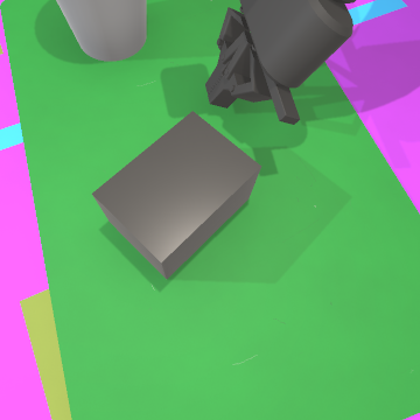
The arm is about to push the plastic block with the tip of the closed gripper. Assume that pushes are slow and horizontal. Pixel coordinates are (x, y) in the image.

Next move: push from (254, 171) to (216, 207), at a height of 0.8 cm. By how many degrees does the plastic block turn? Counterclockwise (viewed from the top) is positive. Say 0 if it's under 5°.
-23
